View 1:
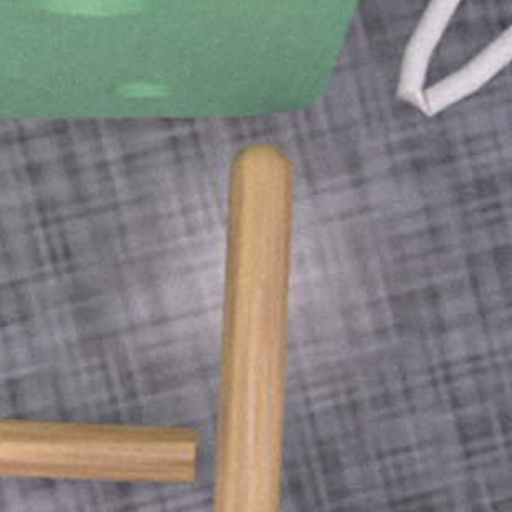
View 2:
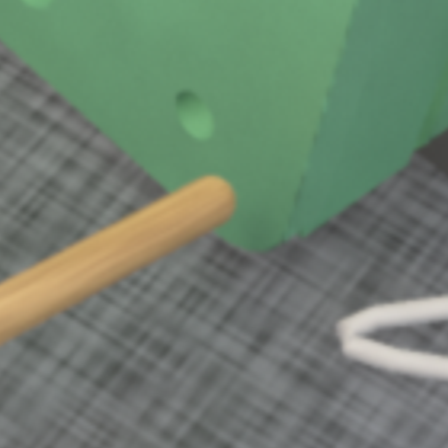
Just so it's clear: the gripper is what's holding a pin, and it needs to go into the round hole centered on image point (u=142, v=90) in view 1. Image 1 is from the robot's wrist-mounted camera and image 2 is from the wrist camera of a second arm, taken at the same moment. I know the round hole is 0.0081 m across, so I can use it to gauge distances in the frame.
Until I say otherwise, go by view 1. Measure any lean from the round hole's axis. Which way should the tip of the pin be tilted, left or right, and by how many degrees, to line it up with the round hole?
Left, 4 degrees
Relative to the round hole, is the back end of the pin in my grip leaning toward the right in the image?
No
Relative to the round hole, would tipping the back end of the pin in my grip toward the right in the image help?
Yes
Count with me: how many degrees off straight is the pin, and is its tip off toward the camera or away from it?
4 degrees, away from the camera.
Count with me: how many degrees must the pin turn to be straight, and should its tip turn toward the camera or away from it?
4 degrees, toward the camera.
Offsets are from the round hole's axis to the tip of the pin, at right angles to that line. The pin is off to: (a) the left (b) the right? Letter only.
b
